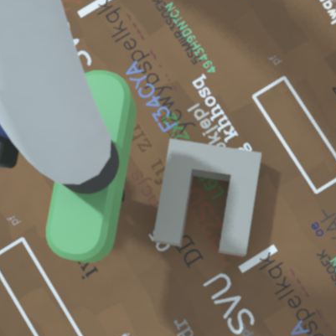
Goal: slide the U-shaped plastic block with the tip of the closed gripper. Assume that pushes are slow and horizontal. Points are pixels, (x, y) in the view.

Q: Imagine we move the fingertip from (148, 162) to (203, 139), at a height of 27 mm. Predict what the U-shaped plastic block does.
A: It slides, and turns clockwise by about 25° (seen from above).
